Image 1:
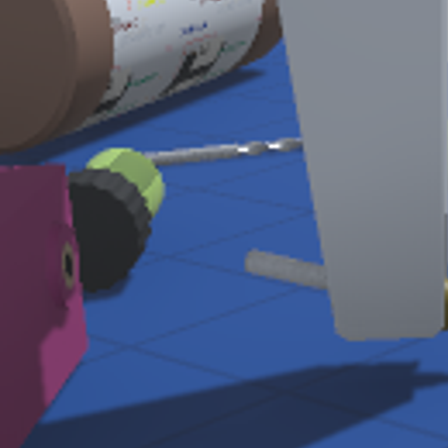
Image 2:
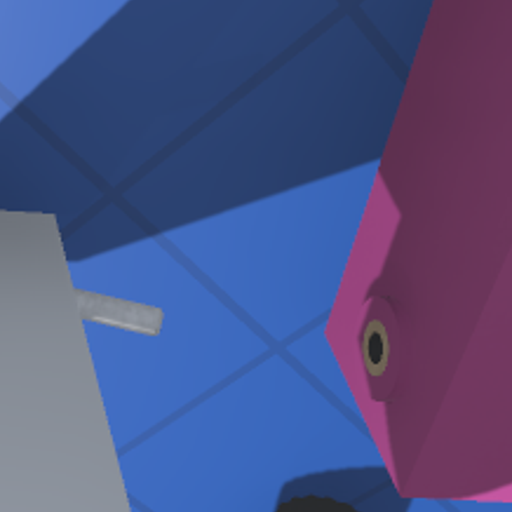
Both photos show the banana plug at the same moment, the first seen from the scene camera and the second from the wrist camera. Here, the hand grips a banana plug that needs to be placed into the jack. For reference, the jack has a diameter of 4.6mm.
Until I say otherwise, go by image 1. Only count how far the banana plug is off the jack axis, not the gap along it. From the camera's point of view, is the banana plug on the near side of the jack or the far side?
The near side.

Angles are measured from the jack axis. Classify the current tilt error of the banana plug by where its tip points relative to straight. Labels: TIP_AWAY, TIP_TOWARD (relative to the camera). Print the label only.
TIP_TOWARD

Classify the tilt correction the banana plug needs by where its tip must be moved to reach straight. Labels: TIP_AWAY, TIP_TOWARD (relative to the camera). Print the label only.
TIP_AWAY

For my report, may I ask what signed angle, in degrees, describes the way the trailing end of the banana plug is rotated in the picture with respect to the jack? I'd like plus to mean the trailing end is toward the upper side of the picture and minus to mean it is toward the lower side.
-16°

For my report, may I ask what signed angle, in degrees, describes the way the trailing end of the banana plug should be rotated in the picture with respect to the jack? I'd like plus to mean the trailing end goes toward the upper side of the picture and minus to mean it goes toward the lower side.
+16°

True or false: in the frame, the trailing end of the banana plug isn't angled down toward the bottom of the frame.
False

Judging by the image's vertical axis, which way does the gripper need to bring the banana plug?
Up

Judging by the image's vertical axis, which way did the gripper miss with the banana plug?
Down
